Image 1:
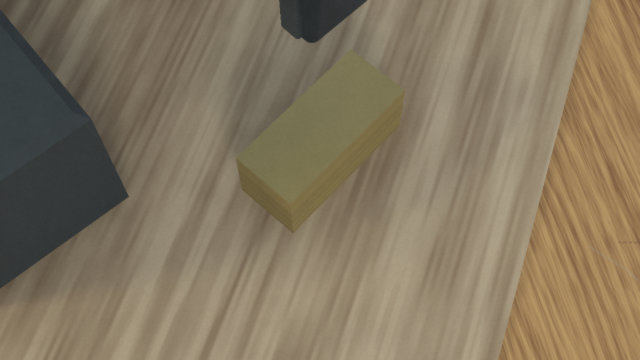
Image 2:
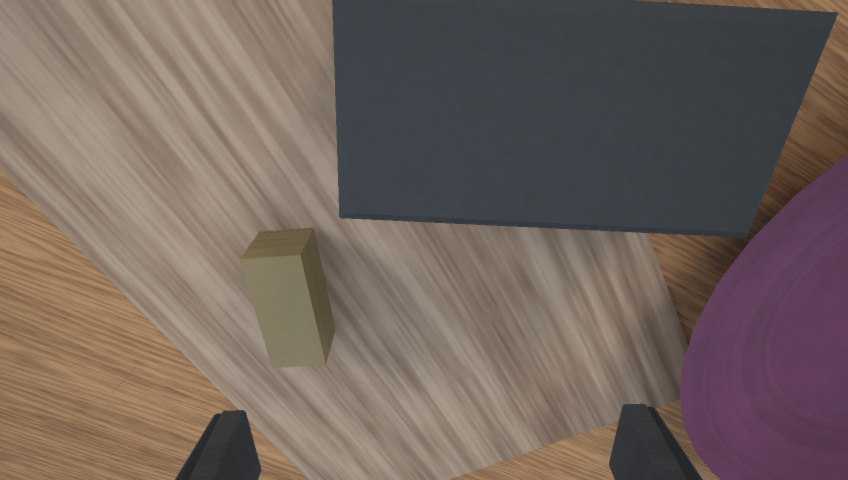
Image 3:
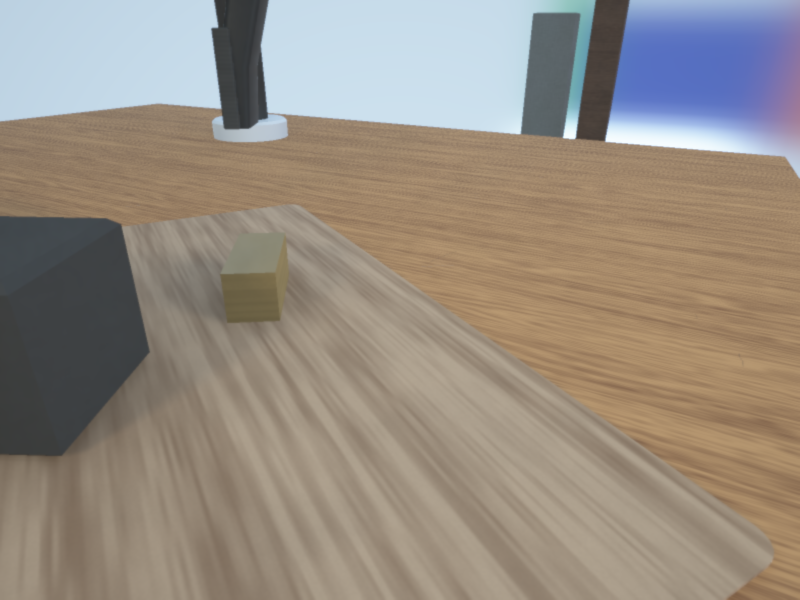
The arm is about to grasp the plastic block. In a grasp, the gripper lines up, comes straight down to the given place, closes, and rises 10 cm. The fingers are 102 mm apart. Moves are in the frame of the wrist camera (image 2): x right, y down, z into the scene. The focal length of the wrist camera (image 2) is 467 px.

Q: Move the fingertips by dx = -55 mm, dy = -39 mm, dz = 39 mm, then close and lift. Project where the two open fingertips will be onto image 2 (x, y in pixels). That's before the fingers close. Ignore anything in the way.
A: (143, 288) and (420, 282)

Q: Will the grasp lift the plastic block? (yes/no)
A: no

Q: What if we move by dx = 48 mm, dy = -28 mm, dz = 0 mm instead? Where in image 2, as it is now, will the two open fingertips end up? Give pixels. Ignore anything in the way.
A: (423, 343) and (785, 337)
